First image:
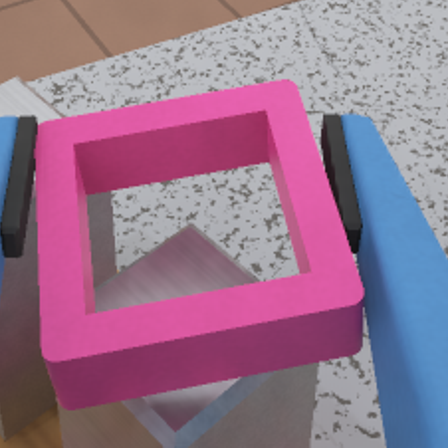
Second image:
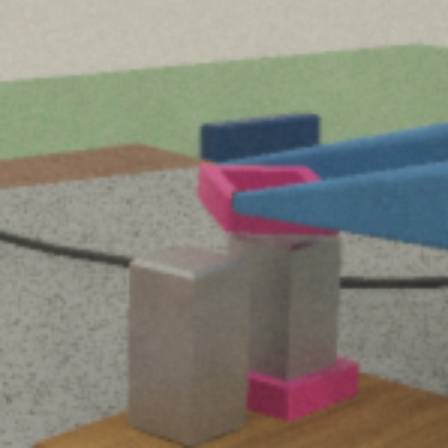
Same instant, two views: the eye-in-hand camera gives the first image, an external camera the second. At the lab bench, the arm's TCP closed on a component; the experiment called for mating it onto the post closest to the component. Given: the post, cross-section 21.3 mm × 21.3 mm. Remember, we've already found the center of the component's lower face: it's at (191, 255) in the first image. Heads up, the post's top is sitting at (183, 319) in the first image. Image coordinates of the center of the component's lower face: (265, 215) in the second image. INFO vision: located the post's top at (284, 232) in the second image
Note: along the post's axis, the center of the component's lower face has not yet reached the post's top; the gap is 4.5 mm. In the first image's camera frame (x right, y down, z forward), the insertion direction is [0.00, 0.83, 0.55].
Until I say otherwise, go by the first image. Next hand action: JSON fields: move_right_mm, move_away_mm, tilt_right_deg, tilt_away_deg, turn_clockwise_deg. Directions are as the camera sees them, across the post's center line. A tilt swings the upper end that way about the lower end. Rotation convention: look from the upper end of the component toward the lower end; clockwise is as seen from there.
{"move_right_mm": -0.9, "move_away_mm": -4.9, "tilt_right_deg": 5, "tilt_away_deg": 5, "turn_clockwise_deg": -34}

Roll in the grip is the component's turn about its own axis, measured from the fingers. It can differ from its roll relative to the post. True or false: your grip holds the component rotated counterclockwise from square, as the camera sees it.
True
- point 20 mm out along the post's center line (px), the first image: (182, 187)
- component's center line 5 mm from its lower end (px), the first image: (187, 227)
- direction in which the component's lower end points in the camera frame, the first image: [0.09, 0.78, 0.62]
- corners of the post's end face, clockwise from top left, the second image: (234, 232), (278, 221), (334, 232), (290, 244)
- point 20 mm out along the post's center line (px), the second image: (287, 157)
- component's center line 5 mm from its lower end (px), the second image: (268, 197)
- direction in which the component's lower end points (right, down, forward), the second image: [-0.08, 0.93, 0.35]
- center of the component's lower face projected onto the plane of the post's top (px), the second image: (265, 232)
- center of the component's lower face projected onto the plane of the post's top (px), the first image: (191, 282)
